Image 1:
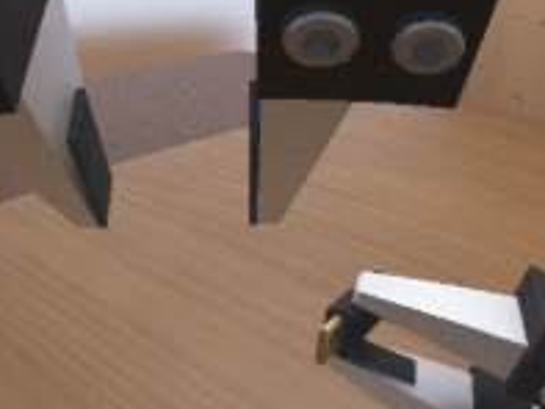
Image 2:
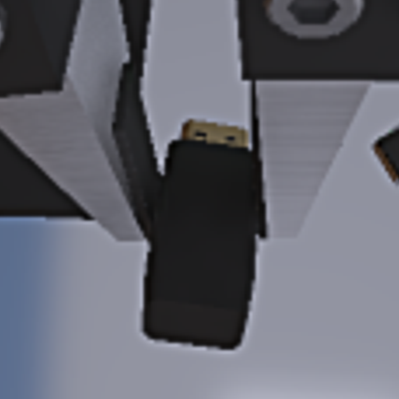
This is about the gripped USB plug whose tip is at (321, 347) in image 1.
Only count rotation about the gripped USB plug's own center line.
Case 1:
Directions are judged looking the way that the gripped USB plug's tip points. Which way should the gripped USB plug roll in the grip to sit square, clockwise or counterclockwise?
counterclockwise
